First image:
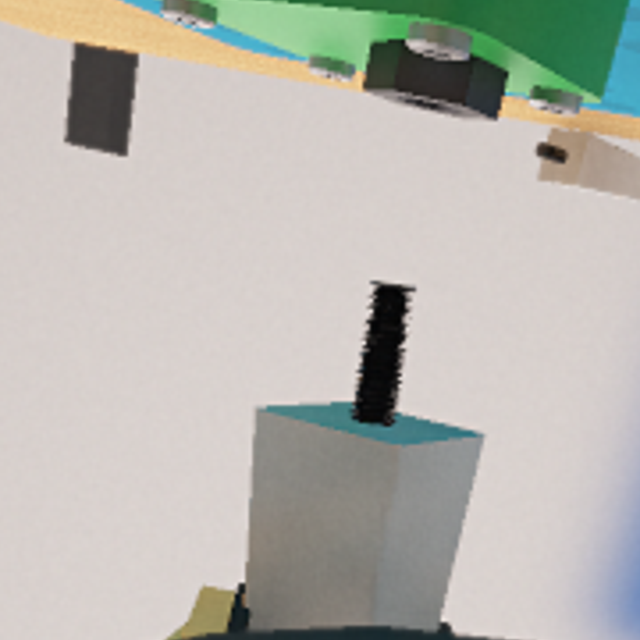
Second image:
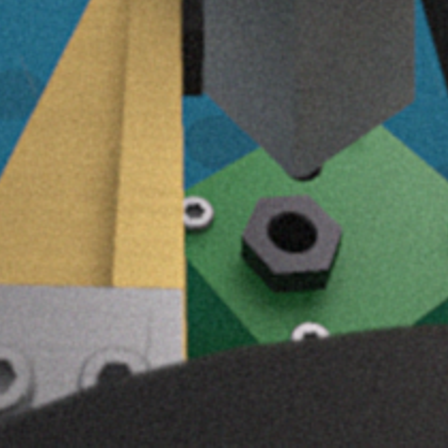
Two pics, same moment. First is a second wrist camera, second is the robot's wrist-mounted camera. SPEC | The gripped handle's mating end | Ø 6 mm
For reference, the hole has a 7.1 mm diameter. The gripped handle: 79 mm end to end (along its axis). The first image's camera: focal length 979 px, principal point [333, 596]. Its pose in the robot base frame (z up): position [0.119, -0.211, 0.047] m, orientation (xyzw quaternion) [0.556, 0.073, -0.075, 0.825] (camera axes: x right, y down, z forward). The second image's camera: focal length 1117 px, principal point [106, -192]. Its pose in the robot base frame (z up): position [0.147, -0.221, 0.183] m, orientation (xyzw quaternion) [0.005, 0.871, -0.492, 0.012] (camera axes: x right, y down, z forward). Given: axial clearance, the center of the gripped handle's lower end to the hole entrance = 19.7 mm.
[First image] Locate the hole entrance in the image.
[429, 105]

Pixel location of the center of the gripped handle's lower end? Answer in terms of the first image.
[393, 283]

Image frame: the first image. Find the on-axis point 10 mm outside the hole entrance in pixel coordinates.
[409, 197]

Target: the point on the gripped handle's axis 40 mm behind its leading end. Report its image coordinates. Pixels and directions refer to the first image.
[346, 597]

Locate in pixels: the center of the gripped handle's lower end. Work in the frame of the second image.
[302, 166]

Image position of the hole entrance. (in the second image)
[292, 232]

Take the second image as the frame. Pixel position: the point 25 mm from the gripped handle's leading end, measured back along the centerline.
[302, 44]

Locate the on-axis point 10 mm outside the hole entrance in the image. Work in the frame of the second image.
[296, 188]

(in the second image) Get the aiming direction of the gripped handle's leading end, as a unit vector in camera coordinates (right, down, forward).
[0.10, 0.82, 0.56]

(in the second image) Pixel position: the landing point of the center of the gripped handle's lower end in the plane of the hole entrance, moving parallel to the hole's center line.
[294, 254]

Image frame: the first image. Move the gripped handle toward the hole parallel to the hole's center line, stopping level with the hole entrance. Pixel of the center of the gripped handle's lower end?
[433, 102]

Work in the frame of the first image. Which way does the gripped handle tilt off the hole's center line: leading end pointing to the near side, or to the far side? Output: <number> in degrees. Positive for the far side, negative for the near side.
3

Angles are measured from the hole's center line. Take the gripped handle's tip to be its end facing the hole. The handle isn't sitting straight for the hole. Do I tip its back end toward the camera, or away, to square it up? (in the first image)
Away

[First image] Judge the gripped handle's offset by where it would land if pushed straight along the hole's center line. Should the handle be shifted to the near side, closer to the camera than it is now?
No

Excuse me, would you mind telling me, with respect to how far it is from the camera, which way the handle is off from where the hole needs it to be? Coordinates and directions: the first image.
Too near the camera

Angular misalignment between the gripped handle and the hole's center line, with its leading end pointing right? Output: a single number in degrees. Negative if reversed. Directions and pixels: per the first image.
-4

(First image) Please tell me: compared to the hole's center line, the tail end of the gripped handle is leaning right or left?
Right

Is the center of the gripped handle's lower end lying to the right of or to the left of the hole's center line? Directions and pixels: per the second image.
Right

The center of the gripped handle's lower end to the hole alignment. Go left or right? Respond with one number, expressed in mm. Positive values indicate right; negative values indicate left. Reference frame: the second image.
-1

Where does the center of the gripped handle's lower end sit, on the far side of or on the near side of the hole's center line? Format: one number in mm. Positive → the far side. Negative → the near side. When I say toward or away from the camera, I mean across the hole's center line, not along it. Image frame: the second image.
-4

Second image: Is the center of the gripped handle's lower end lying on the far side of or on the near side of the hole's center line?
Near side
